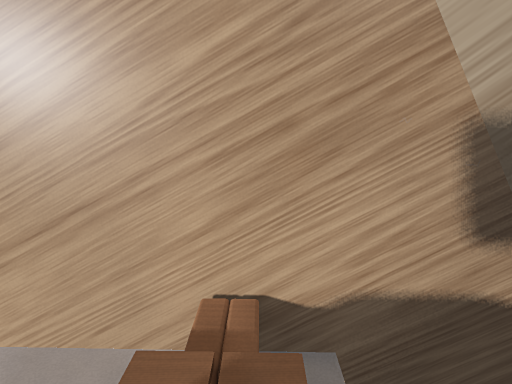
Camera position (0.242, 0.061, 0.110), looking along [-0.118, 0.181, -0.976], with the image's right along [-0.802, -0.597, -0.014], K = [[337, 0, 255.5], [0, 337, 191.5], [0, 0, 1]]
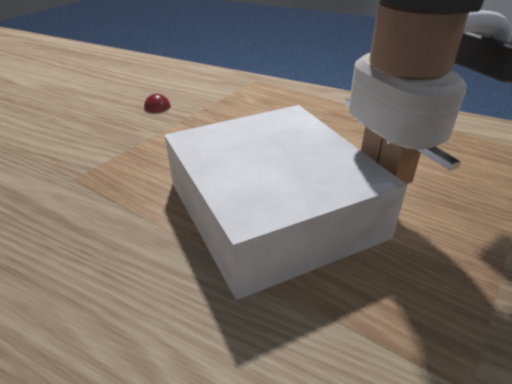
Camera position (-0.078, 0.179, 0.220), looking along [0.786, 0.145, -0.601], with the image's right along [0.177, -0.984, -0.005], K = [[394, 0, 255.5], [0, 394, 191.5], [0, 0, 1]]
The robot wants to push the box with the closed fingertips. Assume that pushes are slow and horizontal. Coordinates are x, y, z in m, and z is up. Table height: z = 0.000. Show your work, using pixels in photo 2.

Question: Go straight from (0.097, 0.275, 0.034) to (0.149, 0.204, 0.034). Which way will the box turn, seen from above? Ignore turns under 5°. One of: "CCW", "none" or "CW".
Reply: Center of mass: (273, 184)
Path: (163, 245) to (277, 208)
Looking along the push, its line passes 0.038 m right of the center of mass.
Pushing on the right turns it counterclockwise.
Answer: CCW
